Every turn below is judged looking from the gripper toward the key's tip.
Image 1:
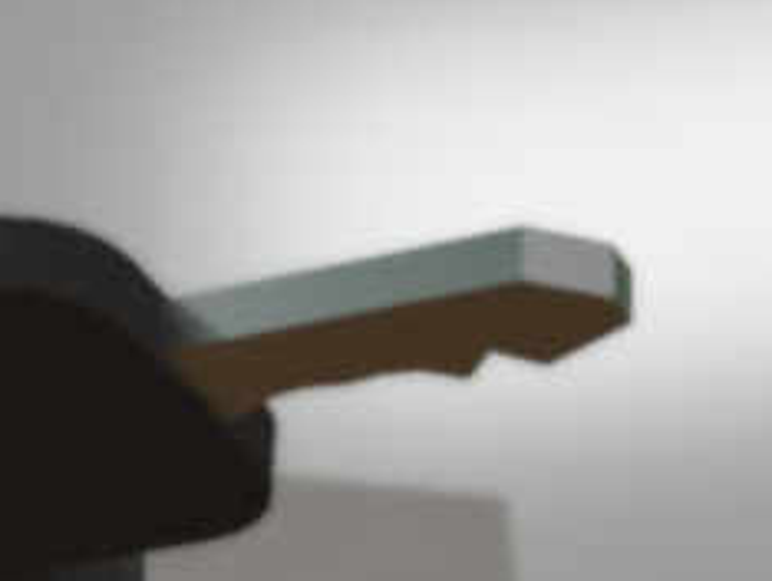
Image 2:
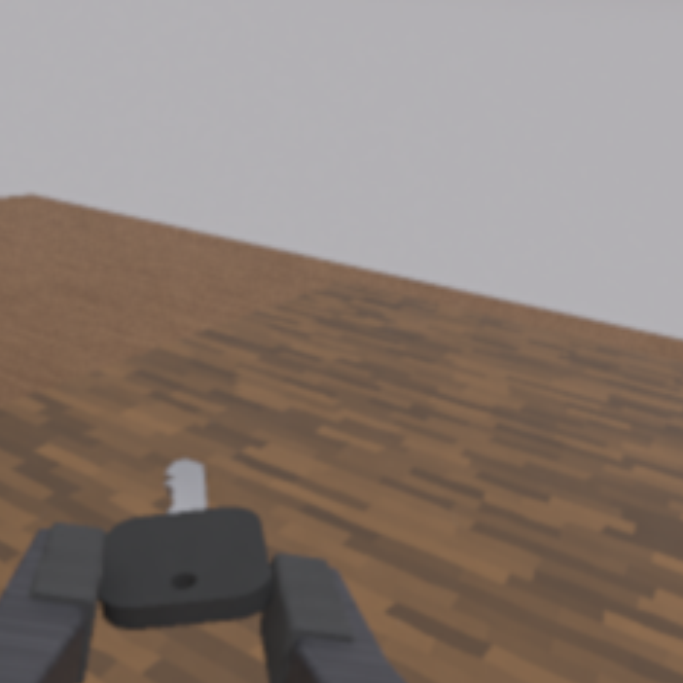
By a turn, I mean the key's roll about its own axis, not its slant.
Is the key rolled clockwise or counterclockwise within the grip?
Counterclockwise
